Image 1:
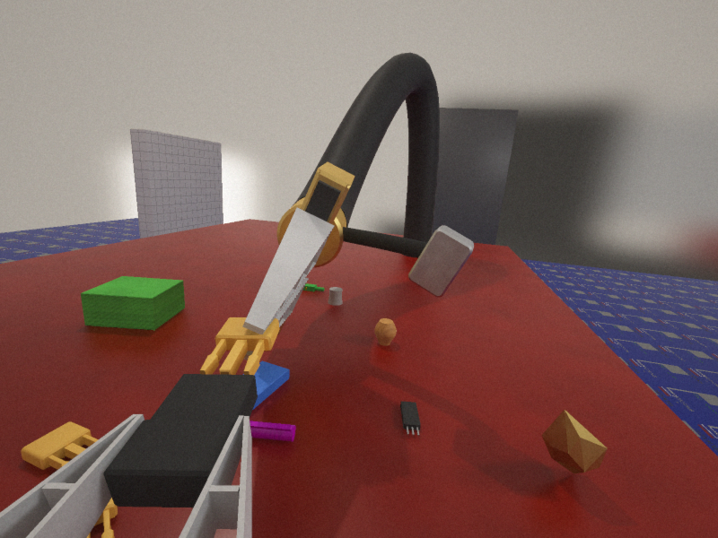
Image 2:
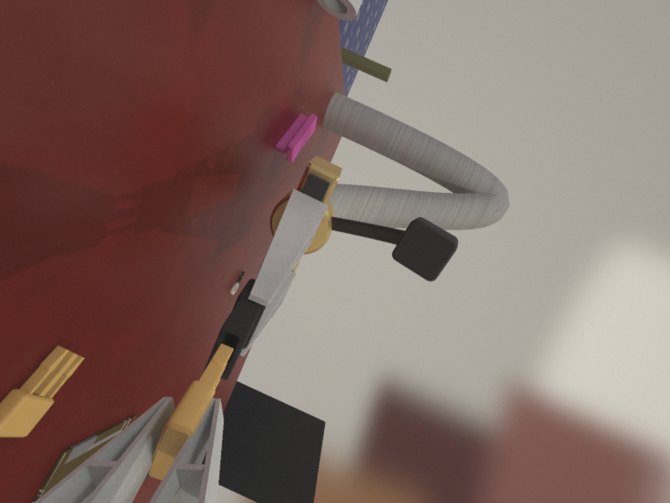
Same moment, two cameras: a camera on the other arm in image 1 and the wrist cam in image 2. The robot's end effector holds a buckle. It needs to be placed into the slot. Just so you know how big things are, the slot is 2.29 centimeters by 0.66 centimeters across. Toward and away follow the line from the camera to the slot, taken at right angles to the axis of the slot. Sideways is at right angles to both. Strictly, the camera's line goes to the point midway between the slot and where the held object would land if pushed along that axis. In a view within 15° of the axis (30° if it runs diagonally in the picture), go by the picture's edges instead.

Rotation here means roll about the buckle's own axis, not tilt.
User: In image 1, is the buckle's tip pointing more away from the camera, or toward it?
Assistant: toward

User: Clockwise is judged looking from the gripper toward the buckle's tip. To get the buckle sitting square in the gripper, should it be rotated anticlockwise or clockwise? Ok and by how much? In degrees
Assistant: 26° anticlockwise

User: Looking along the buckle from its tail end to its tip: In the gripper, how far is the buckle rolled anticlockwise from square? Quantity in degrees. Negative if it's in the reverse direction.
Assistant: -26

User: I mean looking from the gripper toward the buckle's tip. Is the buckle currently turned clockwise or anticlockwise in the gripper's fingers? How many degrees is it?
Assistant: 26° clockwise
